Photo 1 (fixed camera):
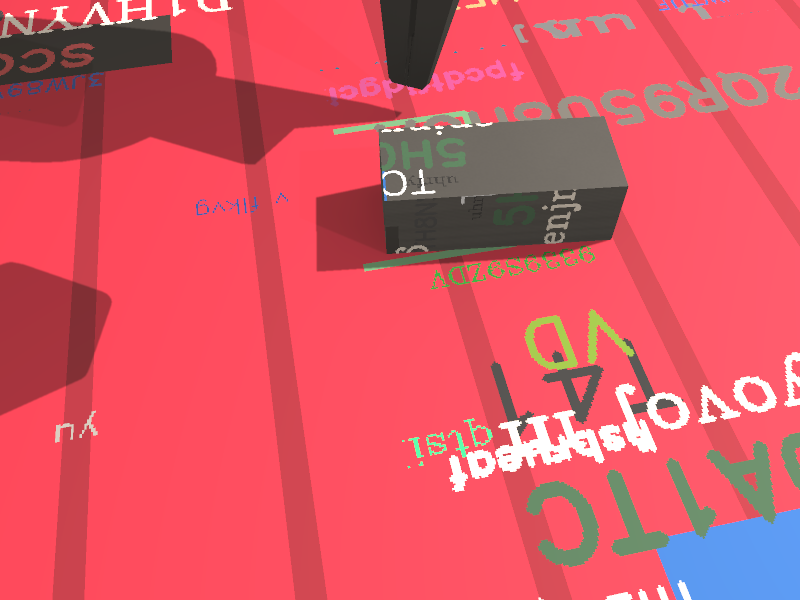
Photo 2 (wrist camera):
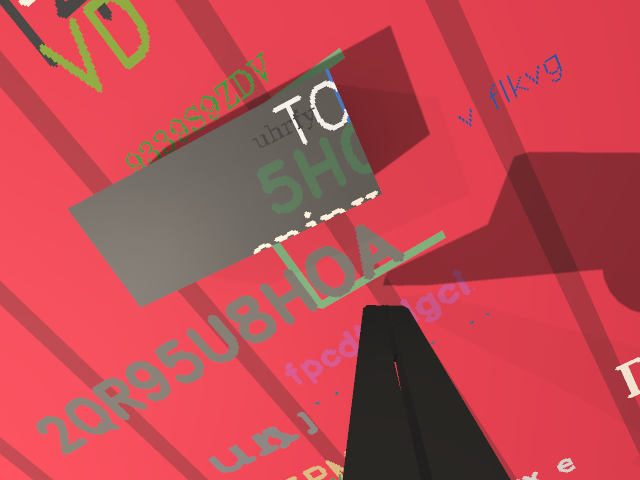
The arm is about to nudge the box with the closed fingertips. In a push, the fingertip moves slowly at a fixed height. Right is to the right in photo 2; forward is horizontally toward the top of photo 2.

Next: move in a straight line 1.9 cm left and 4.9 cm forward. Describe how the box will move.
It slides, and turns counterclockwise by about 25° (seen from above).

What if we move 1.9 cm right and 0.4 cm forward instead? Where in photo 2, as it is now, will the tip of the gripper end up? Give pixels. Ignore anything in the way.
(447, 297)
